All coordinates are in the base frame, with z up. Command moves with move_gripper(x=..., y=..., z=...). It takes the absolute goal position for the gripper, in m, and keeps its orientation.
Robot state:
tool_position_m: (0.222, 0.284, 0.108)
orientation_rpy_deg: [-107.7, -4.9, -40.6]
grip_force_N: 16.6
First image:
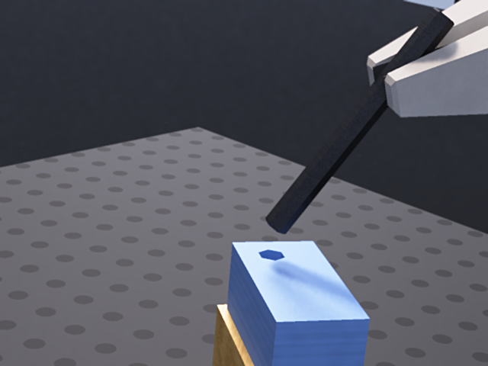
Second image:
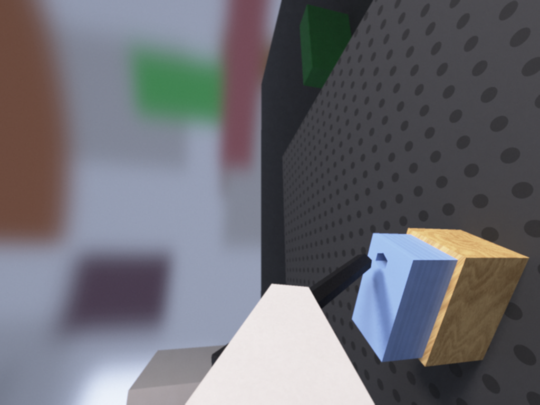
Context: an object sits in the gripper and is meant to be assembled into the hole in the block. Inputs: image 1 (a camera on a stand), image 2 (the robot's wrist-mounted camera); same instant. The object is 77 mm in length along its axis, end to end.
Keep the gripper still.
move_gripper(x=0.222, y=0.284, z=0.108)
